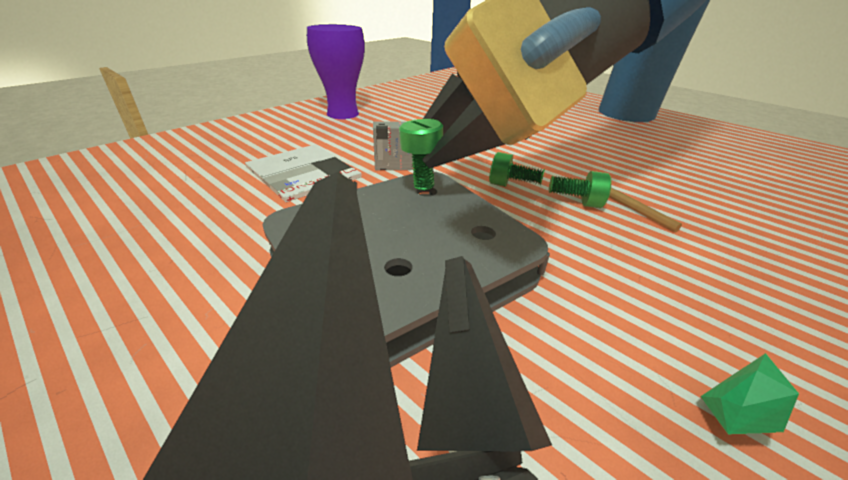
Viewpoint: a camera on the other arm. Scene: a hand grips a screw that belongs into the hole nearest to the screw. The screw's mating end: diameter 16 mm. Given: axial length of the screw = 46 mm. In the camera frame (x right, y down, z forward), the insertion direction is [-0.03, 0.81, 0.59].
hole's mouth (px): (426, 191)
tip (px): (424, 185)
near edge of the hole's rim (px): (426, 196)
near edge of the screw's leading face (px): (423, 190)
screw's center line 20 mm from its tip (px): (422, 160)
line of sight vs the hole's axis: 61 deg
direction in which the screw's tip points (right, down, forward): [0.05, 0.83, 0.55]

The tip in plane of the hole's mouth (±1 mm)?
no
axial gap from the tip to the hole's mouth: 5 mm
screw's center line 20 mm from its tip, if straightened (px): (425, 161)
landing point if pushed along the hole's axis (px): (423, 191)

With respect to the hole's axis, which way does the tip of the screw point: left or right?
right

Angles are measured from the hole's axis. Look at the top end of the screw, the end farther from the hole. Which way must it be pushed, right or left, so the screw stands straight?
Right

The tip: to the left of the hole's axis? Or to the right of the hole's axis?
left

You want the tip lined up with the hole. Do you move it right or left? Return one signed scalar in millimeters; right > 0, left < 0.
+2
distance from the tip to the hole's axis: 2 mm
